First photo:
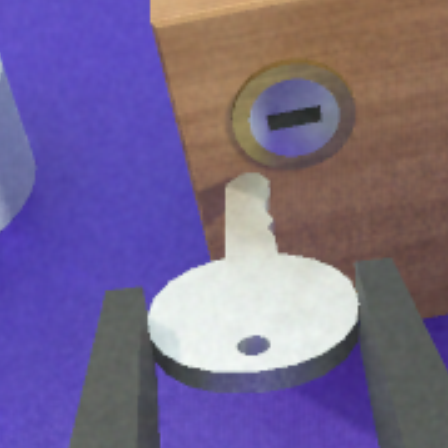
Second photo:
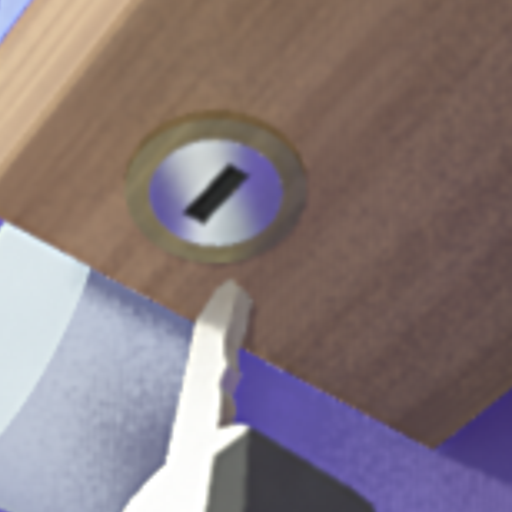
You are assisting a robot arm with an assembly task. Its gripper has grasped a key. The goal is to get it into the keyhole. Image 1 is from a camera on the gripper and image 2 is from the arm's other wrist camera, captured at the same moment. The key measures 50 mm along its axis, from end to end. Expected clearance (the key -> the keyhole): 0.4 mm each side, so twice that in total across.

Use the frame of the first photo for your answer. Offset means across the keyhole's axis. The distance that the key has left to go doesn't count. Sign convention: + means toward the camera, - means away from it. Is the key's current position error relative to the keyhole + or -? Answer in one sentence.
The error is -.

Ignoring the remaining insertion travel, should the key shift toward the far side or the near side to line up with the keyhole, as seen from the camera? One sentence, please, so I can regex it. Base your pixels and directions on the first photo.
It should shift toward the near side.

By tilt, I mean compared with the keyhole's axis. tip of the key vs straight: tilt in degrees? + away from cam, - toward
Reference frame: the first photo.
+7°

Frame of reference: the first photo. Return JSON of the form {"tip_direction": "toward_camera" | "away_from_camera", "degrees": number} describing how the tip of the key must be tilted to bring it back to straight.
{"tip_direction": "toward_camera", "degrees": 7}

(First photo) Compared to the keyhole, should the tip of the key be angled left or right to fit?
Left.

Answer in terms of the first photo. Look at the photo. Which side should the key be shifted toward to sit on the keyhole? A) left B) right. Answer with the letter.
B
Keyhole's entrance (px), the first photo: [294, 118]
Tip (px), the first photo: [250, 179]
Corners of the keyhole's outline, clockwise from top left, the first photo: [266, 115], [319, 105], [322, 121], [269, 131]
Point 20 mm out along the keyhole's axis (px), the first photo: [309, 197]
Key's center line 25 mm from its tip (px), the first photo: [252, 267]
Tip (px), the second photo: [230, 289]
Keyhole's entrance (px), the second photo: [215, 194]
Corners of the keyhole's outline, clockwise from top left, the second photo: [228, 161], [250, 175], [203, 225], [181, 212]
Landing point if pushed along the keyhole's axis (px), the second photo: [230, 278]
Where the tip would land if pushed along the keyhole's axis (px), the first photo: [249, 172]

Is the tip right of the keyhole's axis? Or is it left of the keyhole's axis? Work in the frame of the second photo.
Right

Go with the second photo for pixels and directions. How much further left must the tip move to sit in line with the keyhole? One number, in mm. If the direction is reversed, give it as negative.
1.5

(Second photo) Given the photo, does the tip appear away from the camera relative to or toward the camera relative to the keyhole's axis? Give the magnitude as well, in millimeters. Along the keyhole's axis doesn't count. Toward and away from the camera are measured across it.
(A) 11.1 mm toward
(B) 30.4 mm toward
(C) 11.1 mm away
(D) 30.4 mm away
C

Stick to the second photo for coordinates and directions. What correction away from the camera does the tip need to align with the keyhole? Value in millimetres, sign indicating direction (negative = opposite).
-11.1
